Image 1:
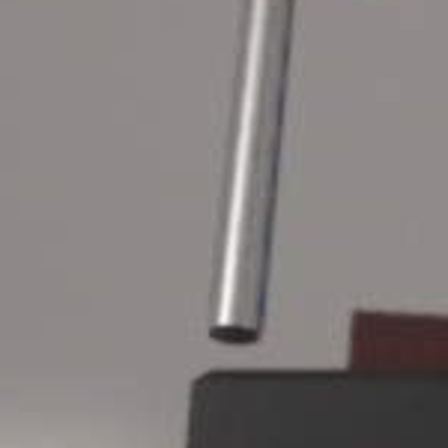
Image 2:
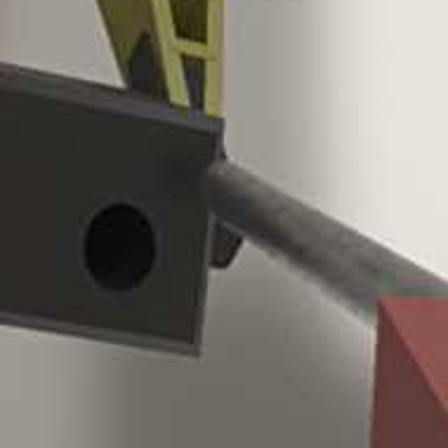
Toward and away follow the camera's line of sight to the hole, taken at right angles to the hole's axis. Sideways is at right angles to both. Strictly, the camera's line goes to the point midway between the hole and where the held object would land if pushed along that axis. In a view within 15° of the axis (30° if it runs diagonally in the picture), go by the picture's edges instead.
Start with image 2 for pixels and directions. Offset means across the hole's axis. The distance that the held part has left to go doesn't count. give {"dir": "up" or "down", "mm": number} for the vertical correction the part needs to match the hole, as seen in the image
{"dir": "down", "mm": 10.3}
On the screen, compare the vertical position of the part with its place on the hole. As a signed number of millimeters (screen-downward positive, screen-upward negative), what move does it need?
+10.3 mm
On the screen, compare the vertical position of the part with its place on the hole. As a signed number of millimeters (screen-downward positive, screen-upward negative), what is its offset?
-10.3 mm
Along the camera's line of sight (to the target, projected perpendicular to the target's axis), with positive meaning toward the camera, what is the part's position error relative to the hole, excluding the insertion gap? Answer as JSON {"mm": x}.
{"mm": -6.4}
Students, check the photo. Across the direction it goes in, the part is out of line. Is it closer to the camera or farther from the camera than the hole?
Farther
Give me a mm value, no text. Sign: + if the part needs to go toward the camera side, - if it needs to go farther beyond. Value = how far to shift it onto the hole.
6.4
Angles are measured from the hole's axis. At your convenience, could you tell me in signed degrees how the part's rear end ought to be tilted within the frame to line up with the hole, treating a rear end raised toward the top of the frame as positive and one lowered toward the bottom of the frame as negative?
+3.6°
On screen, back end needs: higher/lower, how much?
Higher, 3.6°
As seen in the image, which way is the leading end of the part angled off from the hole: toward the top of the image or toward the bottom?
top
